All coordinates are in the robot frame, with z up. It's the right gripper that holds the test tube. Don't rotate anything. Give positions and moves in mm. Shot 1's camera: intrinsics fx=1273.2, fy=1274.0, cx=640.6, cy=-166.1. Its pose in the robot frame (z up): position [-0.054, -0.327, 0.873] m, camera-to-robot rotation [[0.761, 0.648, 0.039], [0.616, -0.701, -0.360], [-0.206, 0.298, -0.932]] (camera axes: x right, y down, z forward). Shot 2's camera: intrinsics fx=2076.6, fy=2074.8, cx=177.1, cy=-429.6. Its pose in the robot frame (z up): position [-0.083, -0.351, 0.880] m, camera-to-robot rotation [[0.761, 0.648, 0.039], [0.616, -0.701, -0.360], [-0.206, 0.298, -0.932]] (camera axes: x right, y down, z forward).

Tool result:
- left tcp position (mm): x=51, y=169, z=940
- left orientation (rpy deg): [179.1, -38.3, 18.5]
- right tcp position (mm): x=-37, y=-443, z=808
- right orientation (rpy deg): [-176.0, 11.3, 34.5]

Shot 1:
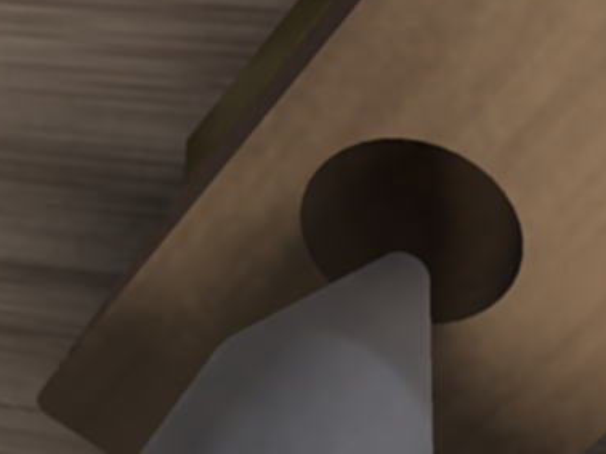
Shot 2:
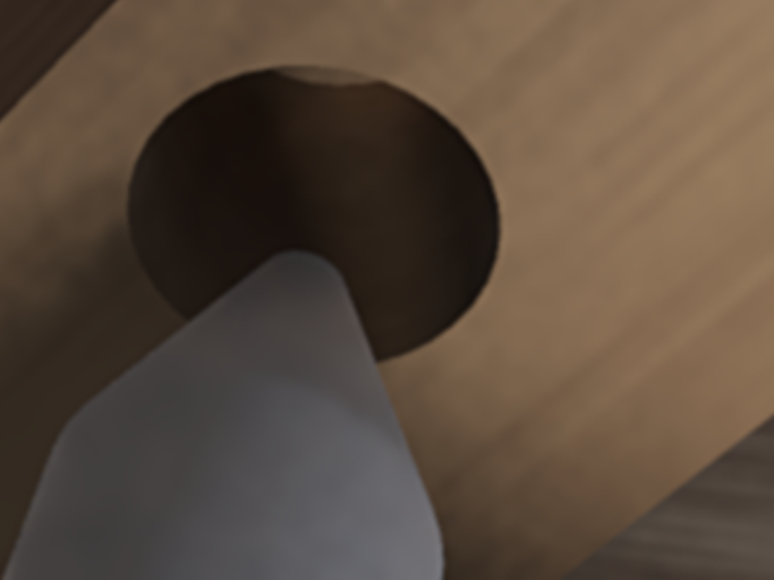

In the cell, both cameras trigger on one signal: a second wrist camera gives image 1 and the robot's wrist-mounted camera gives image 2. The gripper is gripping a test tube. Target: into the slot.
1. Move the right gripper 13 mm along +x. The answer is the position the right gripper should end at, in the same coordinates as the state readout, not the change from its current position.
x=-24, y=-443, z=808
